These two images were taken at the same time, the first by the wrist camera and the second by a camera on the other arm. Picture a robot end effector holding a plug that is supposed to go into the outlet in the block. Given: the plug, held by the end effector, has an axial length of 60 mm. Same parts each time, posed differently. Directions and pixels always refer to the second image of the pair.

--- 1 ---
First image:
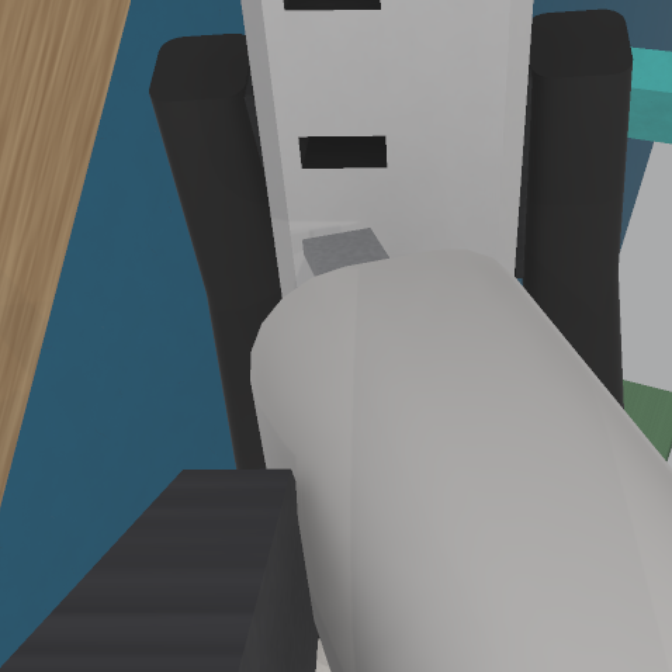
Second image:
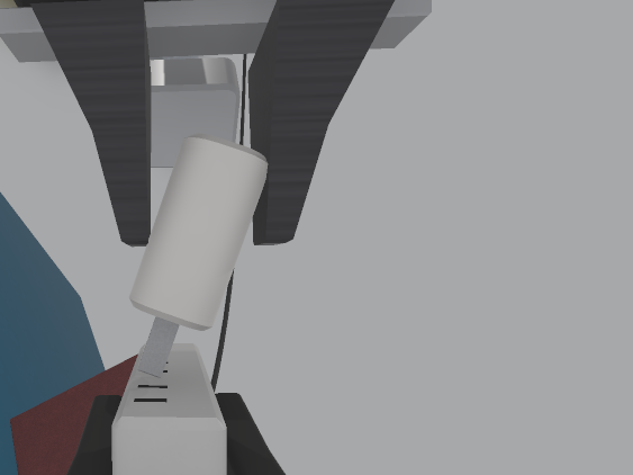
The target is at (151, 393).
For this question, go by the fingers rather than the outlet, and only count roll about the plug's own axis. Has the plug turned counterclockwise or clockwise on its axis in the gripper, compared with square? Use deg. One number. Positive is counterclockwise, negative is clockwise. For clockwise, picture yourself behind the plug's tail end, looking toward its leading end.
-0.1
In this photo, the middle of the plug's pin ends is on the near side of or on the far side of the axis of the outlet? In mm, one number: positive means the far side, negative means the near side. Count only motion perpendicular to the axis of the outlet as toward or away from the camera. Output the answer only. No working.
+11.9
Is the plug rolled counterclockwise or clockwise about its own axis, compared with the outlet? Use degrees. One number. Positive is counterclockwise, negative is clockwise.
0.0
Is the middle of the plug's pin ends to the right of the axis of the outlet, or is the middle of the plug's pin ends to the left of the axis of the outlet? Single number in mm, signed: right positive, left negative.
-0.4
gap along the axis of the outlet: 3.5 mm

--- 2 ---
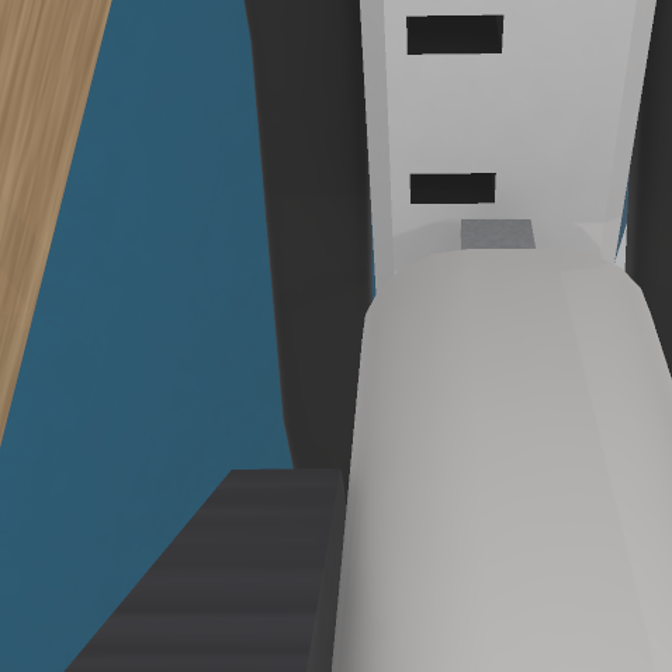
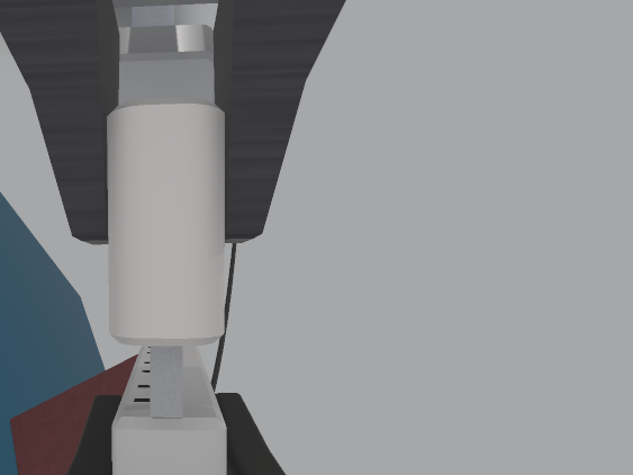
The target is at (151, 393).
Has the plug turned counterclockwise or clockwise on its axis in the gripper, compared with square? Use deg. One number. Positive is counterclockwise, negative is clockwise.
-0.5
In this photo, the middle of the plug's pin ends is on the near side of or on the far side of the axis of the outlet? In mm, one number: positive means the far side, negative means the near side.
-15.9
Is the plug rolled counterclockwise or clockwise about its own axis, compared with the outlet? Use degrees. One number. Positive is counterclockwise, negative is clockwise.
-0.5
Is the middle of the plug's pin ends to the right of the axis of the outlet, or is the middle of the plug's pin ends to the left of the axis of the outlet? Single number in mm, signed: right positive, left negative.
+3.5
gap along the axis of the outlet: 0.9 mm

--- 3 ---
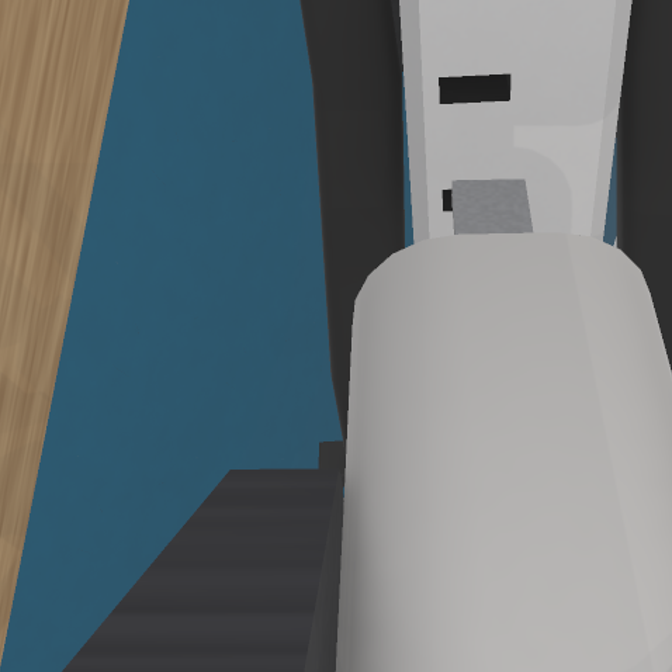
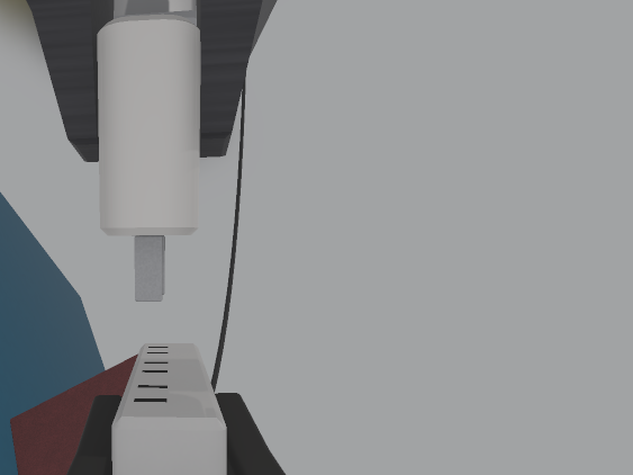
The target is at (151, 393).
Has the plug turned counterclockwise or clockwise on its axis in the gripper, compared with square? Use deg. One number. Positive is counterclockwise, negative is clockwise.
-0.1
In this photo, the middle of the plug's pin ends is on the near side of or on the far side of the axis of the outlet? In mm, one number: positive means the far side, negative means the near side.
+1.9
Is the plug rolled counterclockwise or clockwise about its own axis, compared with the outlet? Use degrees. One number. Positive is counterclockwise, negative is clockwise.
-2.0
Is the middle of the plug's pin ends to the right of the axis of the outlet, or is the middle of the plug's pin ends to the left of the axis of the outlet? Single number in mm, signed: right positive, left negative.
-0.1
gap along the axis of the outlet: 23.2 mm

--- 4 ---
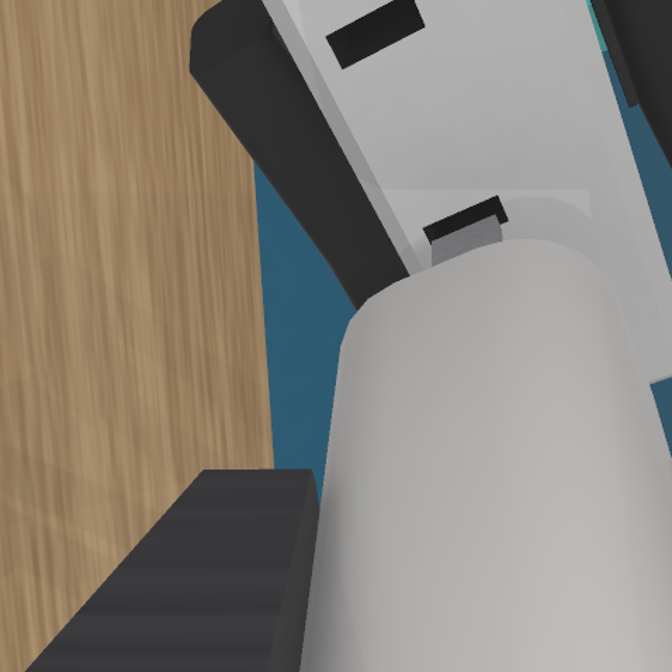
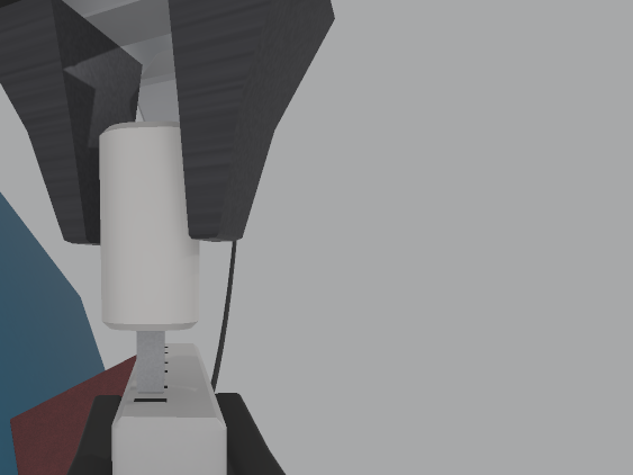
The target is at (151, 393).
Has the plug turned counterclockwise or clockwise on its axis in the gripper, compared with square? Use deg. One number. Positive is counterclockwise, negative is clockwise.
+24.6
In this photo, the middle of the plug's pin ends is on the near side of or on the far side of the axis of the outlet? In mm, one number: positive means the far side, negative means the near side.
0.0
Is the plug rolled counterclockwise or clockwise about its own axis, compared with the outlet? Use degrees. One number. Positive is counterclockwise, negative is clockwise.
0.0
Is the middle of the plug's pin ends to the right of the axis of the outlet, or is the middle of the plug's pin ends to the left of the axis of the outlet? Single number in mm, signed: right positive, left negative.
0.0
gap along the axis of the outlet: 1.7 mm

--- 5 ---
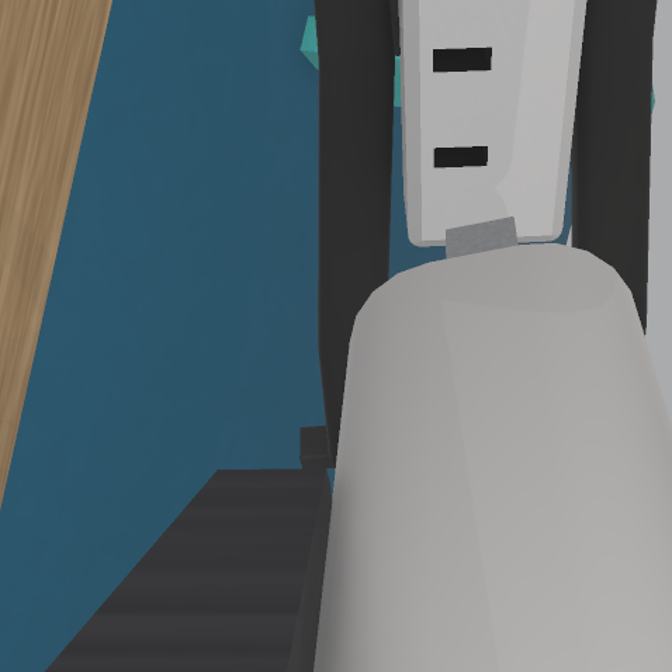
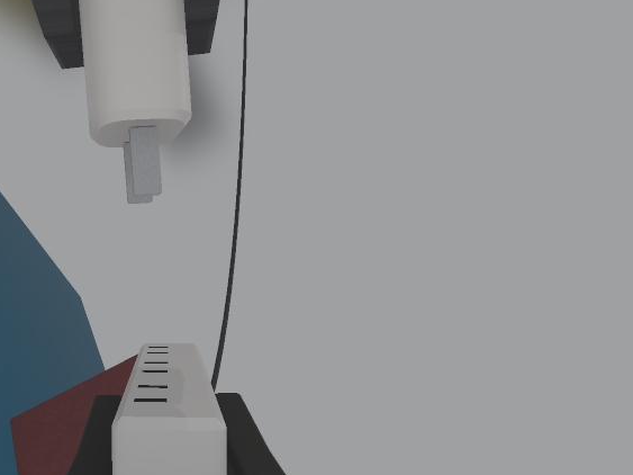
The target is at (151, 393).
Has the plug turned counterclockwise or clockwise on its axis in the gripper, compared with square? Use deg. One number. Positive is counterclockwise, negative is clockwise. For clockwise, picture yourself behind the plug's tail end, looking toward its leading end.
+11.5
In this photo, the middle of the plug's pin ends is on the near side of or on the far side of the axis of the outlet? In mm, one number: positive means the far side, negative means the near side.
+0.3
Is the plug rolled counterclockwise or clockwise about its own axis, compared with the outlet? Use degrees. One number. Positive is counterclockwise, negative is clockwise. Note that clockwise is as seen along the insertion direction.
+11.5
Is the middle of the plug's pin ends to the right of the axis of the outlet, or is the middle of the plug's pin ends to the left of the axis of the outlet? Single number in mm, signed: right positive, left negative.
-1.5
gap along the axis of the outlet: 46.9 mm

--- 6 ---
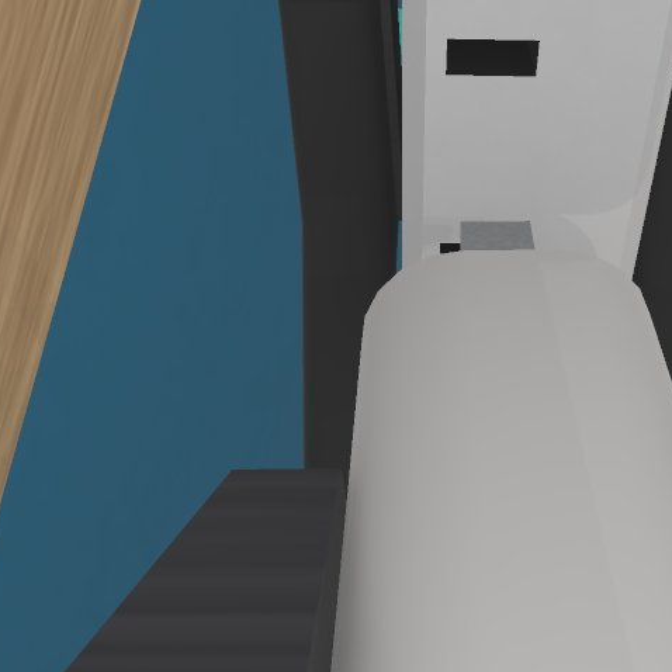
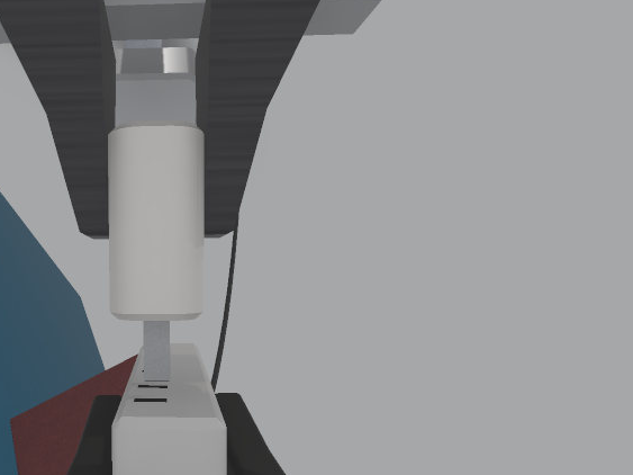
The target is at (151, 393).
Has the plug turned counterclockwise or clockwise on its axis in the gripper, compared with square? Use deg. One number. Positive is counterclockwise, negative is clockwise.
0.0
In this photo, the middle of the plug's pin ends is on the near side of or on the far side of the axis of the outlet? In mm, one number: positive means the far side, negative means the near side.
+4.8
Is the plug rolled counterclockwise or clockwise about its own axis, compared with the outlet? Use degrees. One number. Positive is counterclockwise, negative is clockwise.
+1.6
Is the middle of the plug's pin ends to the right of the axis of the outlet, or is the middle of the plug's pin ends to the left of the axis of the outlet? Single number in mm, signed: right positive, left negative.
+1.4
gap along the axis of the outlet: 3.3 mm
